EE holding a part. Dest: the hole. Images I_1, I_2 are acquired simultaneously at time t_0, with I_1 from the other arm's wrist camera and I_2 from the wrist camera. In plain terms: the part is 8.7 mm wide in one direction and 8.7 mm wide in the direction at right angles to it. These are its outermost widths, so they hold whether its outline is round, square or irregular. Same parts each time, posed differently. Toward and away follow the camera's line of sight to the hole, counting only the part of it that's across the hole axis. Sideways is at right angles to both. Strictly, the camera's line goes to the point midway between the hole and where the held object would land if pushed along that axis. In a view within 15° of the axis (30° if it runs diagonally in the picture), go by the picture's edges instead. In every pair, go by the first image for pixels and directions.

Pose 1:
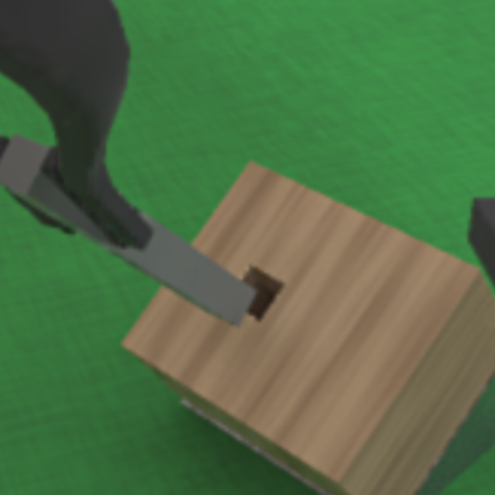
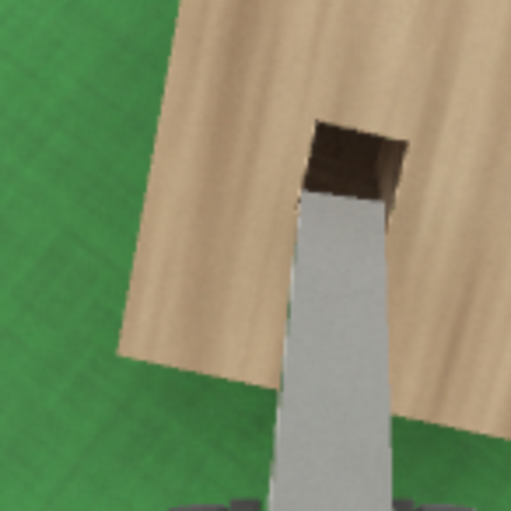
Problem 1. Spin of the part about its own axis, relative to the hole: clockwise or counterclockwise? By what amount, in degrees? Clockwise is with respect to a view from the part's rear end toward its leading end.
5° counterclockwise
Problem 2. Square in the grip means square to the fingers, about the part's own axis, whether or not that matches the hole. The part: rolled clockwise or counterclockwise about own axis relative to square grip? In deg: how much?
8° clockwise
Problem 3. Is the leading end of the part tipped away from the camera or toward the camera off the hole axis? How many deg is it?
3° away
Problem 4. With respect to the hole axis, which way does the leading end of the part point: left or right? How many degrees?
8° right
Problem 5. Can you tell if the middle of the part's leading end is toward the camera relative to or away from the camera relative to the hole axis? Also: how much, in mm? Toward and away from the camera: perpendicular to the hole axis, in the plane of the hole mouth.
1 mm toward
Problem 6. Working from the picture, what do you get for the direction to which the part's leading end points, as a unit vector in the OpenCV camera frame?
[0.51, 0.33, 0.80]

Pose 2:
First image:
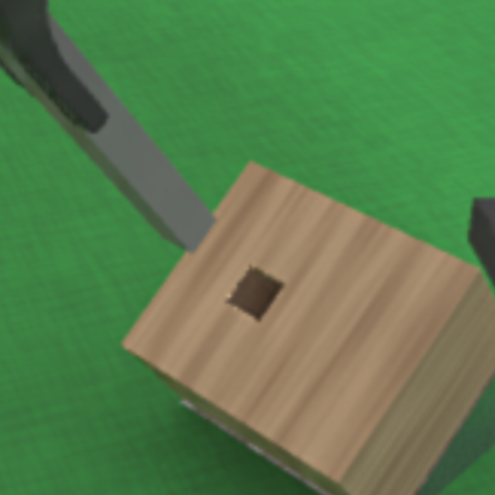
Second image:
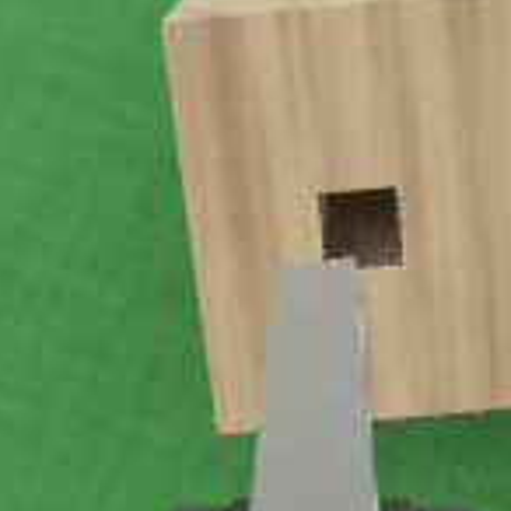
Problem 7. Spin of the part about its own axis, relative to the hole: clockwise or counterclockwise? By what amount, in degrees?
1° counterclockwise
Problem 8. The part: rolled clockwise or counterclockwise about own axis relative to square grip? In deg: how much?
6° counterclockwise
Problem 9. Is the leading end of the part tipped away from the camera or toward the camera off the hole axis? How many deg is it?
0°
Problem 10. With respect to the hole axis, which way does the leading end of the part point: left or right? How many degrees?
0°
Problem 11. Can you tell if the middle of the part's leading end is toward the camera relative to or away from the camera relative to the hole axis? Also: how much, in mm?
5 mm away
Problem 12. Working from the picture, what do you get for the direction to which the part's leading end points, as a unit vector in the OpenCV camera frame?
[0.43, 0.45, 0.78]

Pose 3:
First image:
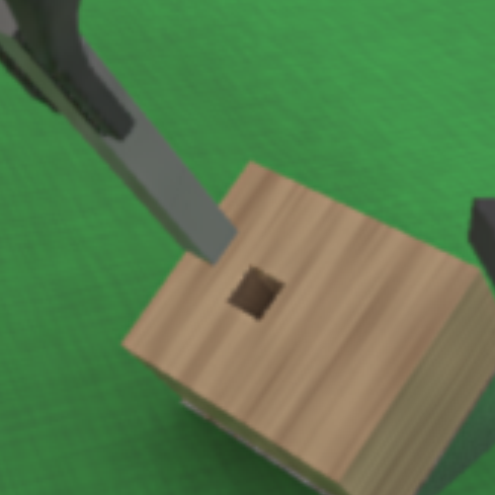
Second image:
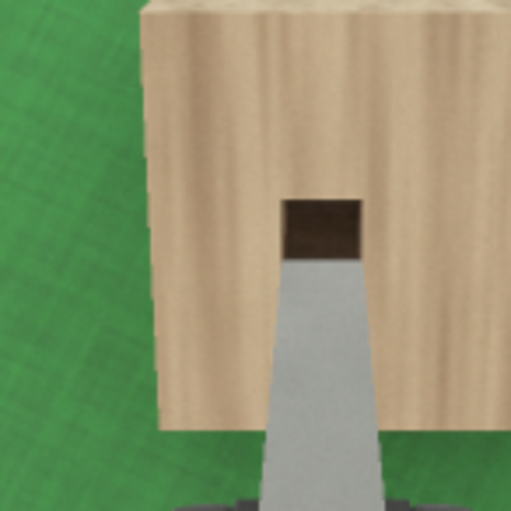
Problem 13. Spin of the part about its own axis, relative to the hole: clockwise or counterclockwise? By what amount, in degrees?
0°
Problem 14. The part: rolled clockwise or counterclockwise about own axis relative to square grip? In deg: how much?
0°
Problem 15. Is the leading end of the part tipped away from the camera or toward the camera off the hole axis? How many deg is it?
0°
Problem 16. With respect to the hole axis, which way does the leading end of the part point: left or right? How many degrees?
0°
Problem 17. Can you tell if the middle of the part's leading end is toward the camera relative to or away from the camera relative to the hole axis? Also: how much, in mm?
0 mm
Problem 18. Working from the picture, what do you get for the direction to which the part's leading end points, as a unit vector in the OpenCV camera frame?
[0.44, 0.45, 0.78]

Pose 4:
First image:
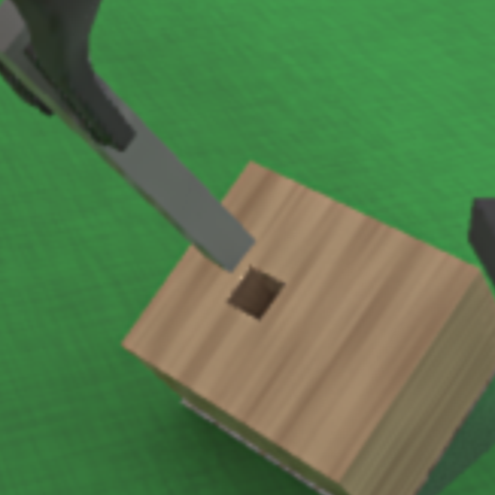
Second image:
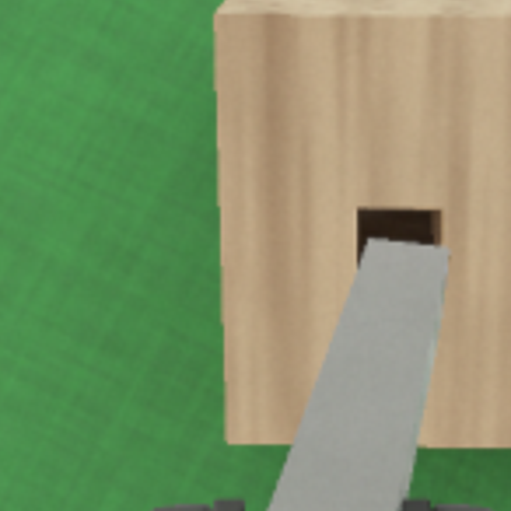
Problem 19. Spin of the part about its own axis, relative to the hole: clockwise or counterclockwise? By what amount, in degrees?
5° clockwise
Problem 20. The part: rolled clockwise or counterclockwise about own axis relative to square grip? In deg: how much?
4° clockwise
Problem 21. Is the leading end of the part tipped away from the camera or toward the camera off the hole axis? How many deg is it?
5° toward
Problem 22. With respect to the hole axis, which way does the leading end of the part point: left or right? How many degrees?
3° right
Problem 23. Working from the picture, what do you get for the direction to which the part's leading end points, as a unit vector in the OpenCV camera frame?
[0.52, 0.46, 0.72]
